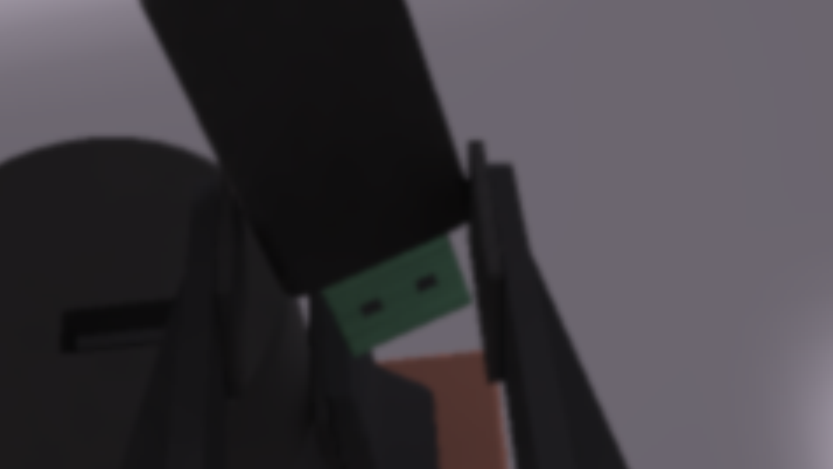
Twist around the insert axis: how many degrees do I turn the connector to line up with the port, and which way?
18°, clockwise
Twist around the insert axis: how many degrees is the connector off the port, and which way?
18°, counterclockwise
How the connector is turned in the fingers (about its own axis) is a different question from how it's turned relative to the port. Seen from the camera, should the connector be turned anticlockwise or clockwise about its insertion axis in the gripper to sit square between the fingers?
Clockwise
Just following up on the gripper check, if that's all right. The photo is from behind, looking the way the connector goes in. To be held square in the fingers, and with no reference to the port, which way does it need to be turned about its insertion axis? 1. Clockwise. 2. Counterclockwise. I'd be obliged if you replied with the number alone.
1
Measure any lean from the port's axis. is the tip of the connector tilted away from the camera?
no
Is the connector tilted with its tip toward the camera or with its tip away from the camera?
It's tilted 7° with its tip toward the camera.
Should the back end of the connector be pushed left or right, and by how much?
Right, 6°
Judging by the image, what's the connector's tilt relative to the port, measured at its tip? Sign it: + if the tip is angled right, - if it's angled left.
6°
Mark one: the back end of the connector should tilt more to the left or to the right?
right
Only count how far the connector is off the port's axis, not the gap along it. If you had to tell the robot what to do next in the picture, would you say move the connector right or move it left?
I'd say move it left.
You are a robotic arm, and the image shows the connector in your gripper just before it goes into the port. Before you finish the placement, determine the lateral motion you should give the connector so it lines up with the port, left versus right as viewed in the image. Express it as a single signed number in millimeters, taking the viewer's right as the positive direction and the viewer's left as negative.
-25 mm
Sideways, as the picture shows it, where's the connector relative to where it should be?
Too far right
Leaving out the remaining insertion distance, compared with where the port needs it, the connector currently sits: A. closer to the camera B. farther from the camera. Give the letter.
A
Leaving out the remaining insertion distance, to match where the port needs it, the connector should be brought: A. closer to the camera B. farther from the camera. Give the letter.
B
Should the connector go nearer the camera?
No
